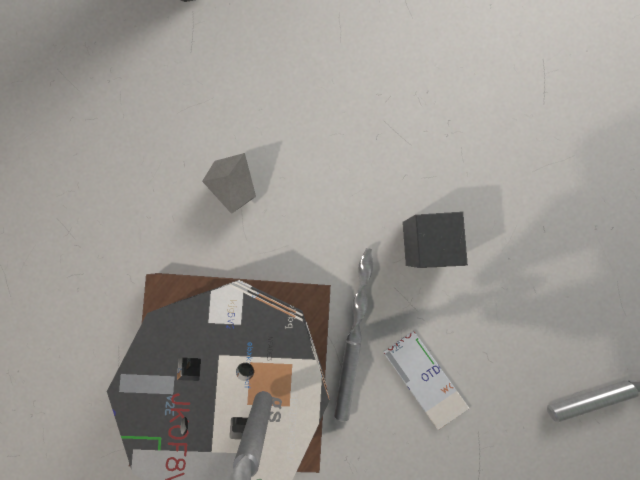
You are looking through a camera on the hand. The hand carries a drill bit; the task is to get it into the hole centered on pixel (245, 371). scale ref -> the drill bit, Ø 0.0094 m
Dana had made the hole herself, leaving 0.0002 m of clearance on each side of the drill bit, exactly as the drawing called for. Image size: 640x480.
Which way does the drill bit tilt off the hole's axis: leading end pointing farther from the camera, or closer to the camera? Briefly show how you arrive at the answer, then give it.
Leading end at (263, 399)
50 mm back along its center line: (243, 473)
If it were straight, that would be at (248, 461)
The difference has a component of 12.9 px farther from the camera
At about 2.93 px/mm, that's 12.9 / 2.93 = 4.4 mm
Its rear end leans asin(4.4 / 50) = 5° that way, so its leading end points closer to the camera
Answer: closer
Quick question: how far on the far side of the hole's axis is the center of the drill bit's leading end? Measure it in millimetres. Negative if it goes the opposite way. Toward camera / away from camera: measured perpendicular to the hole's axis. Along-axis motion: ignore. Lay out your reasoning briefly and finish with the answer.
Leading end at (263, 399), hole at (245, 371)
Gap along the axis ≈ 6.8 mm
Pushed straight in, it lands at (265, 393)
Its miss has a component of 14.5 px farther from the camera
Scale that way ≈ 1.94 px/mm
Offset = 14.5 / 1.94 = 7.5 mm
Answer: 7.5
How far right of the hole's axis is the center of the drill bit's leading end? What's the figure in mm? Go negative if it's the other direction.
13.8
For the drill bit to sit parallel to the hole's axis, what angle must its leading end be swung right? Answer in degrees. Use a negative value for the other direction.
0
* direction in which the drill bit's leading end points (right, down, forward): [-0.02, -0.03, 1.00]
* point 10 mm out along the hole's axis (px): (241, 378)
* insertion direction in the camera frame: [-0.05, 0.05, 1.00]
